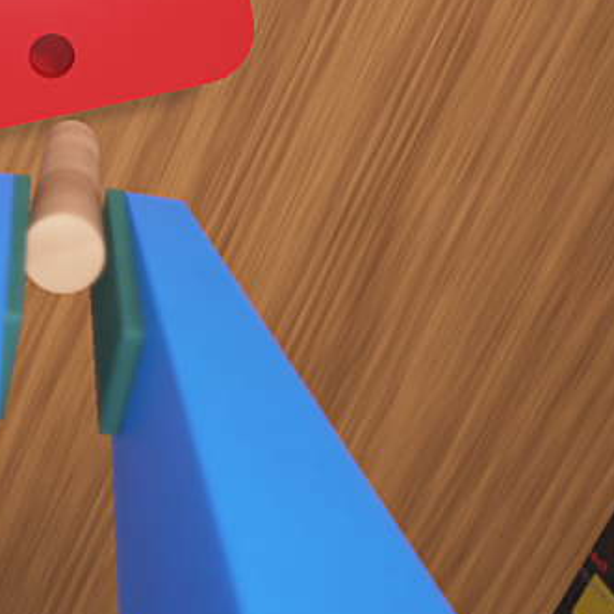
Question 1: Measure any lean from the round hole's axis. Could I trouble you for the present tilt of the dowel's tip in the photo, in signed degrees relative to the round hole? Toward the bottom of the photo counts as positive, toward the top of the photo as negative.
+6°
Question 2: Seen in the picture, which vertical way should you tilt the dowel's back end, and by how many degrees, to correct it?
Down, 6°
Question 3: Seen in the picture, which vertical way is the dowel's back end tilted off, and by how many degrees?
Up, 6°
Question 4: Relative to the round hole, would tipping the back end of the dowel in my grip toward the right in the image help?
Yes
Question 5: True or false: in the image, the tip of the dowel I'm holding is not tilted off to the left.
True
